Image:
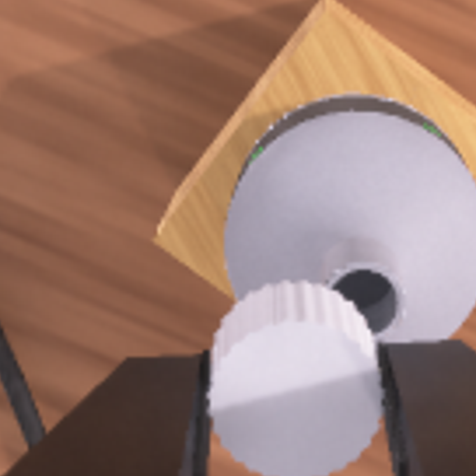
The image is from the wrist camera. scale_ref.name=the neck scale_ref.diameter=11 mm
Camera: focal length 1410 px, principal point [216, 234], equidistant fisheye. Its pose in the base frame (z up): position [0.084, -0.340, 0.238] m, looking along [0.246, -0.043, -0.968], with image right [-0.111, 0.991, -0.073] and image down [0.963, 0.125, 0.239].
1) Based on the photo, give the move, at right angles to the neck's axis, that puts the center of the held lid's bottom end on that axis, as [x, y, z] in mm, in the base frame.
[2.7, 8.6, 0.0]
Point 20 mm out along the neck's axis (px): [367, 353]

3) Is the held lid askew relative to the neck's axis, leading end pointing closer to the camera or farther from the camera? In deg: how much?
Closer, 2°
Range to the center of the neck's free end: 18.1 cm
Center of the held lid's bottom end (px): [293, 358]
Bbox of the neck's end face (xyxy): [320, 262, 405, 344]
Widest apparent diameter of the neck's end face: 85 px
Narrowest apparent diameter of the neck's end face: 81 px
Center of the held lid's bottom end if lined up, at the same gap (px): [371, 392]
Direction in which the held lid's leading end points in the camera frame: [0.03, -0.28, 0.96]

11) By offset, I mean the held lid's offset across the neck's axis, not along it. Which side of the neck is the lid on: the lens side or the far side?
the lens side

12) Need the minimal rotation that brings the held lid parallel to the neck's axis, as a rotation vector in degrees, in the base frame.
[3, -2, 0]
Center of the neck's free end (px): [363, 303]
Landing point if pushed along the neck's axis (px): [298, 274]

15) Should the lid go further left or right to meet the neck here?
right
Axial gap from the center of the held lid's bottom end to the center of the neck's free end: 32.9 mm

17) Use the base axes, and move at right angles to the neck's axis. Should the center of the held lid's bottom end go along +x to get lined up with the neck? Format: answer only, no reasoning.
Yes
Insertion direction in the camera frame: [0.07, -0.24, 0.97]
